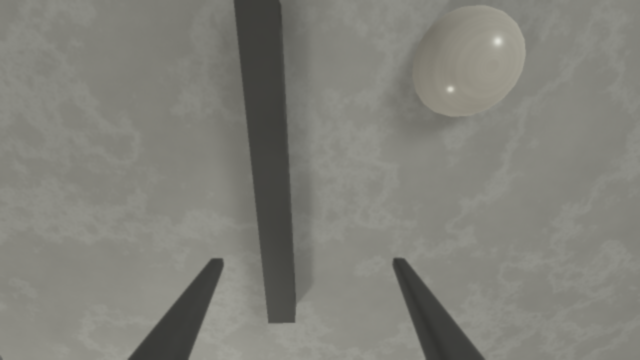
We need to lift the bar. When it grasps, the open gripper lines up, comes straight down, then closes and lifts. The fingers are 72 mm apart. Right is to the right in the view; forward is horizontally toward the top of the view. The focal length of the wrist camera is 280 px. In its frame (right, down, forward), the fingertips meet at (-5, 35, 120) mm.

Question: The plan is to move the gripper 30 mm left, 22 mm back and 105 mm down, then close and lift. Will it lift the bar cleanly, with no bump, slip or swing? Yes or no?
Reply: Yes
